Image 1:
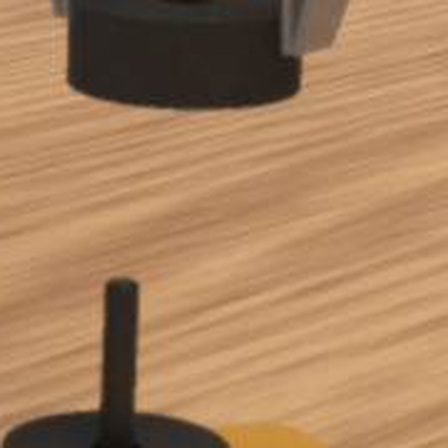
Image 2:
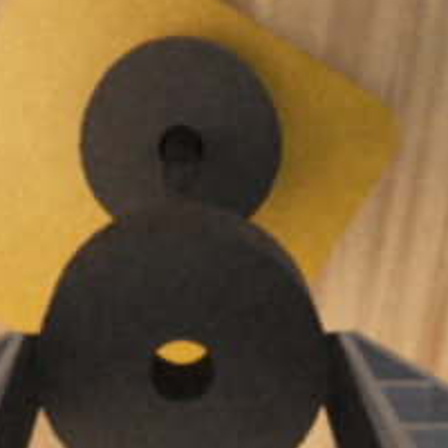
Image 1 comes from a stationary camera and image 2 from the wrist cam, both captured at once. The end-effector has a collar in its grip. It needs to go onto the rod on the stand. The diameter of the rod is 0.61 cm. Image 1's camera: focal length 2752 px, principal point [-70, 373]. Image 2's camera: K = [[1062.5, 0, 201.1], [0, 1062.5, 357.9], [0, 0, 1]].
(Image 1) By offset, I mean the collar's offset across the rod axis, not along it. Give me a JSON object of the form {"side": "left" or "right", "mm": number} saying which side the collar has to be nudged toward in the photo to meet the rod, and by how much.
{"side": "left", "mm": 9.0}
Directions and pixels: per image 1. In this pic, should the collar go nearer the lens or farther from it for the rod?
Nearer
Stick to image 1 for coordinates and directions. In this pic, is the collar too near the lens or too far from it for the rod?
Too far
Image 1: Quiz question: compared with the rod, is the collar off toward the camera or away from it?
Away from it
